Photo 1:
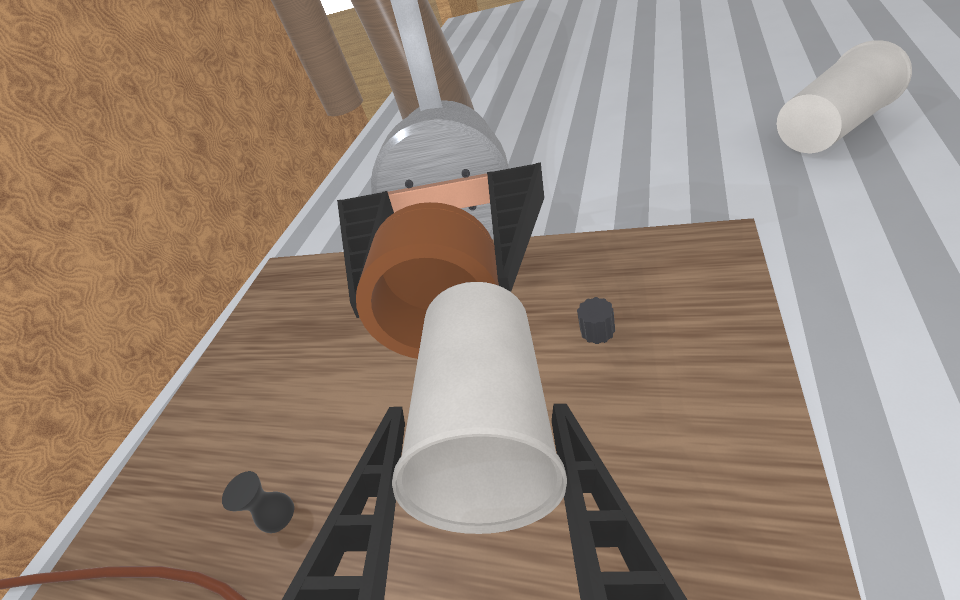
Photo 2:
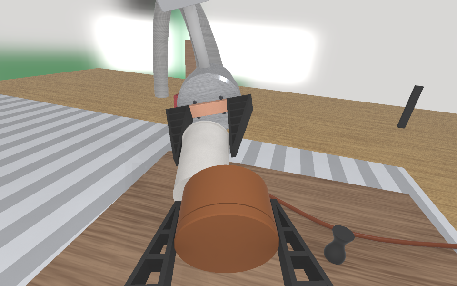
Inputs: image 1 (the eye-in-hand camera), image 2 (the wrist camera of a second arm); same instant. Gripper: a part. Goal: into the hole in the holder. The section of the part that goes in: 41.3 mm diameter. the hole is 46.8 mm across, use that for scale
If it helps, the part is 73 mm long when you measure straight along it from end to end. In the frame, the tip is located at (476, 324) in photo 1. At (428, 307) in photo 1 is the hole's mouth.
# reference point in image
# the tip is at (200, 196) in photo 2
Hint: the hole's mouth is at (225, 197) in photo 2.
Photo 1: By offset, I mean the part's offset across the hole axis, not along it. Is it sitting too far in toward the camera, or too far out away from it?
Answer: Too far out away from it

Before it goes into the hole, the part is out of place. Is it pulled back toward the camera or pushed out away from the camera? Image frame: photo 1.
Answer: Pushed out

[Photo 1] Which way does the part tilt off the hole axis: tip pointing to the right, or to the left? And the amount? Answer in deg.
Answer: 0°

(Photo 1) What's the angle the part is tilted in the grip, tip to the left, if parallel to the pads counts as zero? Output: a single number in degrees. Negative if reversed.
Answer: 0

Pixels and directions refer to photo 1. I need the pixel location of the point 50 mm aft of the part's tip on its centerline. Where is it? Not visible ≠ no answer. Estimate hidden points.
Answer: (478, 424)

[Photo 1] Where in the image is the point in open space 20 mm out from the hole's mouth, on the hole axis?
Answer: (425, 339)

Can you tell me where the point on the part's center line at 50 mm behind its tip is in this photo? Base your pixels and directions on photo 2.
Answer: (204, 155)

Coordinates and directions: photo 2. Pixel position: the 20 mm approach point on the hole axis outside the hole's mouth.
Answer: (225, 177)

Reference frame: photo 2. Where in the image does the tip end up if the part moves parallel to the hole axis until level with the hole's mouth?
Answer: (200, 204)

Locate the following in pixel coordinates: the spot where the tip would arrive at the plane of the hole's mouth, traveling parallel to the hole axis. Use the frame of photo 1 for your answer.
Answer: (475, 313)
